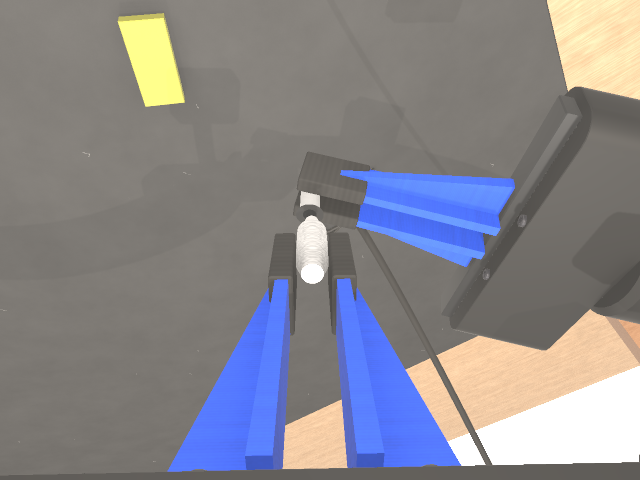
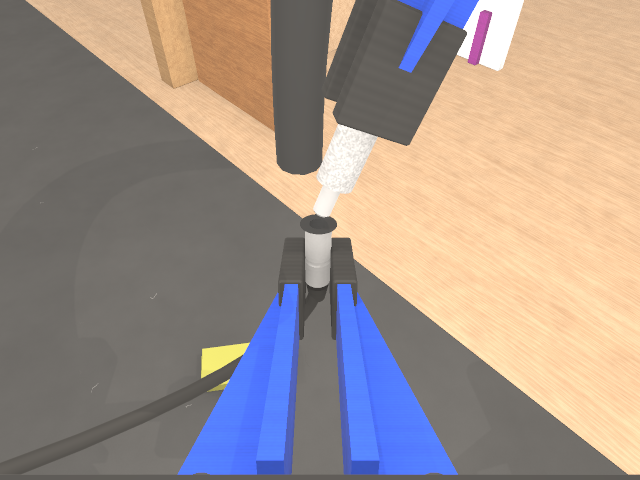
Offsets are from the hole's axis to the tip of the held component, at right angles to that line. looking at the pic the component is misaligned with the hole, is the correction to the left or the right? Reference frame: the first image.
to the left
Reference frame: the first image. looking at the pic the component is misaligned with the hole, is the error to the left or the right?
to the right
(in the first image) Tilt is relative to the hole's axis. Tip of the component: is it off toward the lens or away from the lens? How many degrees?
Away from the lens, 20.2°
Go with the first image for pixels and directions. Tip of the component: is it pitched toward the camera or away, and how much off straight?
Away, 20.2°
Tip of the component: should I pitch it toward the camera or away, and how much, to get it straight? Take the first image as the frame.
Toward, 20.2°
